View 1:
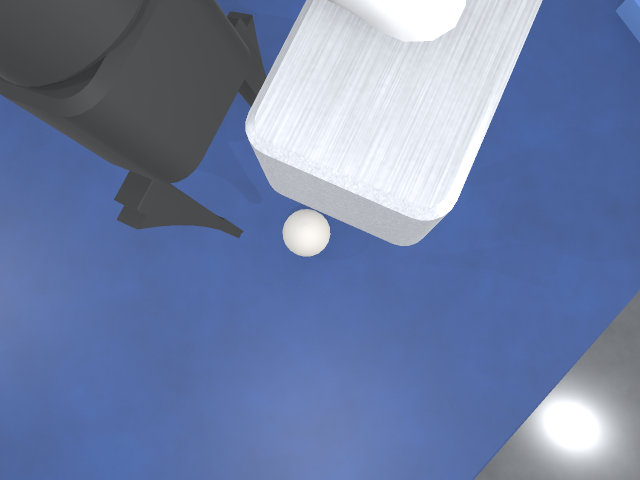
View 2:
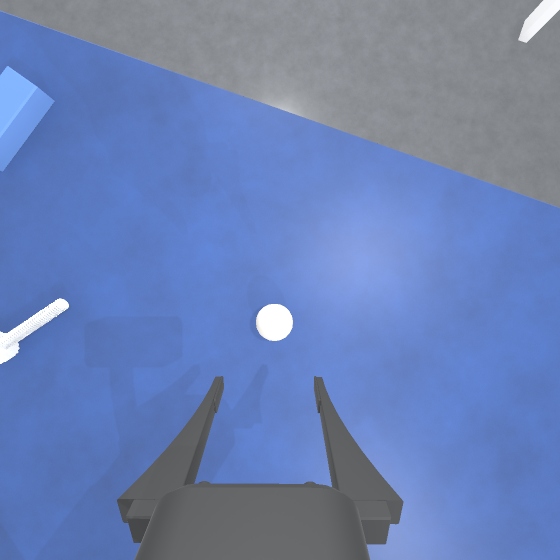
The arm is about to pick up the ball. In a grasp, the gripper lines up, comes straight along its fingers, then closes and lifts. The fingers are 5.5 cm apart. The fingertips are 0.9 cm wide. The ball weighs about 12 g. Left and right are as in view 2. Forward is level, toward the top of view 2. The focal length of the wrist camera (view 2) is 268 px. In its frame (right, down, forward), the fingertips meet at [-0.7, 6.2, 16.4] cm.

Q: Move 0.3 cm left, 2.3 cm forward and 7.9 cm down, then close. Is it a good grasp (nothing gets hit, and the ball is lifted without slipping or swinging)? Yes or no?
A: Yes

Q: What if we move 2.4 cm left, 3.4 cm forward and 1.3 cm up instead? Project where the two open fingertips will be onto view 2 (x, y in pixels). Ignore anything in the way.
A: [176, 329] and [274, 329]

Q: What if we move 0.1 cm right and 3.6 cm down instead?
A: [235, 364] and [309, 365]

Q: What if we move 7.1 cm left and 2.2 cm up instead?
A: [79, 396] and [183, 396]

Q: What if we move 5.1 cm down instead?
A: [237, 359] and [306, 359]

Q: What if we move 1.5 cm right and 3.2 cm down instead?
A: [254, 366] and [329, 366]

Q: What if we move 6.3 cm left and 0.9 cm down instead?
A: [129, 376] and [214, 376]

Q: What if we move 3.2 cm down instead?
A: [233, 366] and [308, 366]

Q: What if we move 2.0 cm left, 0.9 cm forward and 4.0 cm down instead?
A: [208, 350] and [280, 350]
